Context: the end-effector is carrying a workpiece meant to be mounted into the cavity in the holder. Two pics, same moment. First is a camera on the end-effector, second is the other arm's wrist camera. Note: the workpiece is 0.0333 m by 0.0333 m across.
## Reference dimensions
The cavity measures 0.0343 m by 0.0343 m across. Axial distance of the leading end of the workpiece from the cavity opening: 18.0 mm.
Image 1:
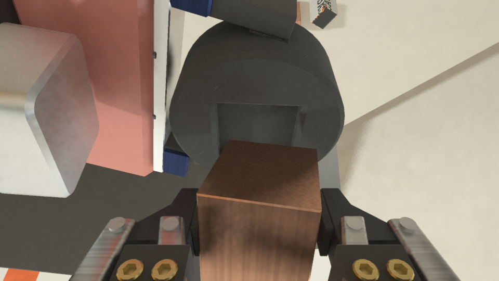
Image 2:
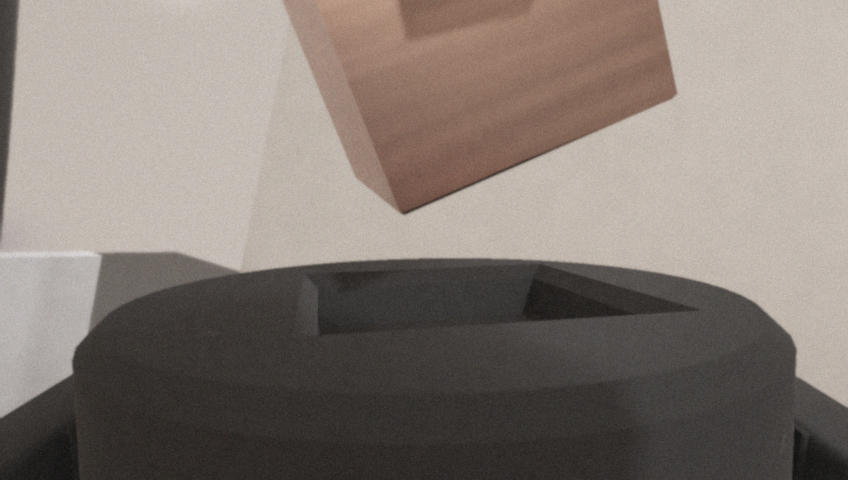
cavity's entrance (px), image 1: (256, 138)
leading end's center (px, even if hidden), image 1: (269, 181)
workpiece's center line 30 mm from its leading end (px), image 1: (258, 232)
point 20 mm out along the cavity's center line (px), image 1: (255, 175)
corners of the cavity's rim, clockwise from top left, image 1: (214, 105), (302, 109), (290, 165), (218, 162)
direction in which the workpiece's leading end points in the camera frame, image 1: [0.18, -0.40, 0.90]
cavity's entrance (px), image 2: (458, 287)
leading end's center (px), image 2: (487, 146)
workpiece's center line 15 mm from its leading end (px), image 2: (450, 34)
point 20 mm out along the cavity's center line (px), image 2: (456, 124)
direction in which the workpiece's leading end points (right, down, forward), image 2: [0.35, 0.89, 0.30]
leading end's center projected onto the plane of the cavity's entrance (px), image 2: (488, 279)
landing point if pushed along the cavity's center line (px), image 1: (268, 148)

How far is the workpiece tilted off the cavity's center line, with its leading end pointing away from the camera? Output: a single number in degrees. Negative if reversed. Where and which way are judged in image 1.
23

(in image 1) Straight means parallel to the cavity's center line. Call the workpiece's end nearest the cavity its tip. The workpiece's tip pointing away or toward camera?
away

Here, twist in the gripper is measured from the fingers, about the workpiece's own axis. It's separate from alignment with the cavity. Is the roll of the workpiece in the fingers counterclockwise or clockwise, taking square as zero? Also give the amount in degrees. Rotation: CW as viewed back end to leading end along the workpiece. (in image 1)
clockwise, 2°

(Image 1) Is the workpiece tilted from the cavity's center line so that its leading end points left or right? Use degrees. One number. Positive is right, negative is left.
8

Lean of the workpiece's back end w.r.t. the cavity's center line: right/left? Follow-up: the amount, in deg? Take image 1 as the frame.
left, 8°

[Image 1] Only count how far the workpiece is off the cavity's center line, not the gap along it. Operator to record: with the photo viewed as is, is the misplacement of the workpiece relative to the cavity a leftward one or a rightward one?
Rightward

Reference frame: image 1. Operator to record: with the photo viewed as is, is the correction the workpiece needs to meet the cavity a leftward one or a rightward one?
Leftward

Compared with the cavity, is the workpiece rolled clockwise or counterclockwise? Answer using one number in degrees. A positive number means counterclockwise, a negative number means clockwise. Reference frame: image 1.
2

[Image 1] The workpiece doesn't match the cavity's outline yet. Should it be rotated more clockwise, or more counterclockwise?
It should be rotated more clockwise.

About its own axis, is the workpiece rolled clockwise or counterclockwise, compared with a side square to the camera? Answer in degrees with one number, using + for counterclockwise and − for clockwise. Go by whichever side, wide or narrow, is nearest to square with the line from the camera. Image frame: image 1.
7

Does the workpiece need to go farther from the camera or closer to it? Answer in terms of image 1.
Closer to the camera, by 6.2 mm.
